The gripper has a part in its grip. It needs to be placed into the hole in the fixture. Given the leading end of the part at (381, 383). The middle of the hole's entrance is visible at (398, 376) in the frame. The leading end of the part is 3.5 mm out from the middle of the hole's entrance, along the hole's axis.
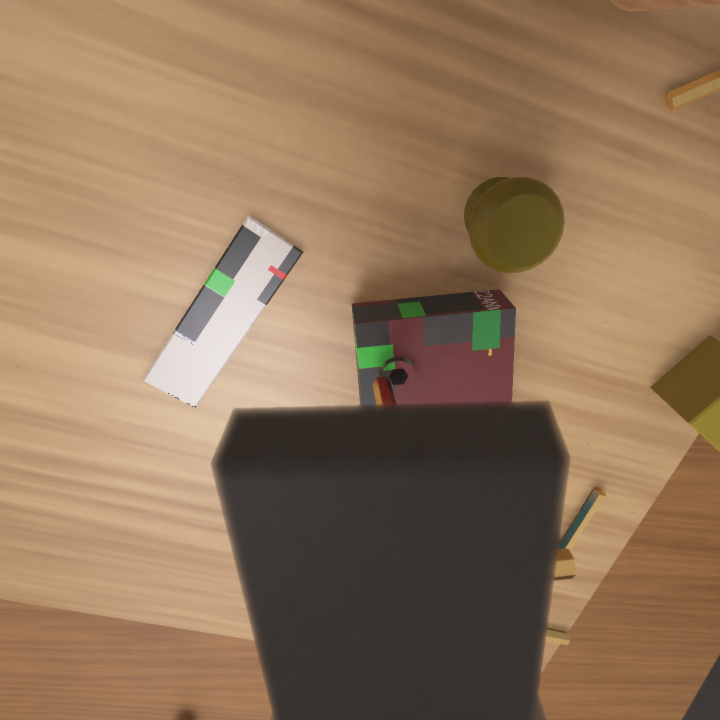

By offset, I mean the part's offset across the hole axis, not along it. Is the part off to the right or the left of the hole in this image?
The left
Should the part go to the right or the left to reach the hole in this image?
The right
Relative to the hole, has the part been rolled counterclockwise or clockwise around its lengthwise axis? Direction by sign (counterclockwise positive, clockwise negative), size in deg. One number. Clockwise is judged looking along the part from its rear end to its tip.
0
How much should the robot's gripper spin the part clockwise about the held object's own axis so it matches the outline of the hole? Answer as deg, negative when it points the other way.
0
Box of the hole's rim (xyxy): [388, 368, 408, 385]
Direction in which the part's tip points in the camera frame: [-0.08, -0.43, 0.90]
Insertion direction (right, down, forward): [-0.08, -0.43, 0.90]
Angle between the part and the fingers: 9°
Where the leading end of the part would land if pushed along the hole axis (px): (380, 377)
